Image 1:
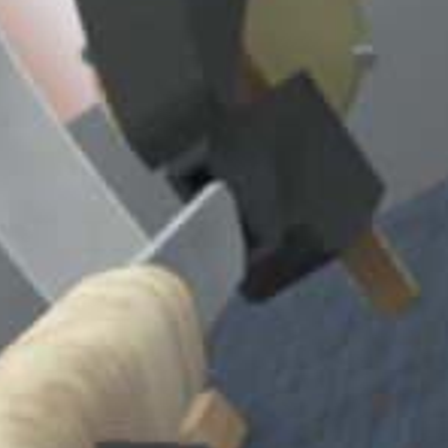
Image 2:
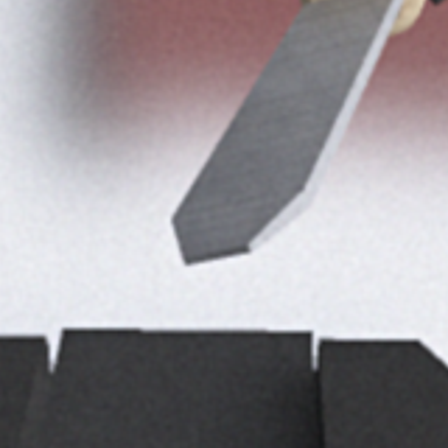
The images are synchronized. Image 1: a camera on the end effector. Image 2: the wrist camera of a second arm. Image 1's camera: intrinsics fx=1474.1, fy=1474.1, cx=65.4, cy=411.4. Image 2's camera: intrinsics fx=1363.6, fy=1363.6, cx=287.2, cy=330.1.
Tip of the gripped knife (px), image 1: (235, 220)
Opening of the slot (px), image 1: (223, 214)
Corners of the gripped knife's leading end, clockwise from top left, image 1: (227, 199), (233, 198), (243, 241), (237, 242)
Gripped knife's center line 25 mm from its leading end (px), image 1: (207, 255)
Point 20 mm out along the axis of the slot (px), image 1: (223, 265)
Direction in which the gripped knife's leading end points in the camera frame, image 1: [0.25, -0.30, 0.92]
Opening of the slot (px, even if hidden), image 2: (188, 367)
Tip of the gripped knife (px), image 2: (216, 255)
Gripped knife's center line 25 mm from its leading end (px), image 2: (280, 136)
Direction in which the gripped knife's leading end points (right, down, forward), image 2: [-0.22, 0.53, -0.82]
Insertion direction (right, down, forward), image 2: [0.02, 0.57, -0.82]
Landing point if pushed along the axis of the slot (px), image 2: (212, 333)
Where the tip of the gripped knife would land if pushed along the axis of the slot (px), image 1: (234, 192)

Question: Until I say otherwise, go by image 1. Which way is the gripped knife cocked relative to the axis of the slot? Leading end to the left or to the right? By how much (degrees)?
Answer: 9° right

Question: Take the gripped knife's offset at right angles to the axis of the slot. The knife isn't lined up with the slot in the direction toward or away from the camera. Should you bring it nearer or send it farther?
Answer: Farther

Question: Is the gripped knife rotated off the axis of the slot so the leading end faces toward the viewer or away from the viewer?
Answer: Away

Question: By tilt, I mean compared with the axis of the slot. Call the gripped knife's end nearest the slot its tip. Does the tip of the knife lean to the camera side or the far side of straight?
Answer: It leans to the far side, by 11°.

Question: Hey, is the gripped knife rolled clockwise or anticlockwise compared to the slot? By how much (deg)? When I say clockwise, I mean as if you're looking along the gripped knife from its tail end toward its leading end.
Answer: 21° clockwise

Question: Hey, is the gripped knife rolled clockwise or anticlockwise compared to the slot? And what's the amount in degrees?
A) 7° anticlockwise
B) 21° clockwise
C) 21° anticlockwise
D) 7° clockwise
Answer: B

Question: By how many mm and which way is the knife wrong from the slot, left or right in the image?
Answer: 1.8 mm right

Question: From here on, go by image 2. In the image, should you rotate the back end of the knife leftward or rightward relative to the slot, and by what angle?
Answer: Leftward, 14°

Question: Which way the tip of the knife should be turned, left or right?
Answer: It should be turned to the right.

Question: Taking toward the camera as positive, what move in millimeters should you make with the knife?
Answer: -3.5 mm

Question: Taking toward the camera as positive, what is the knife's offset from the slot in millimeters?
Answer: 3.5 mm
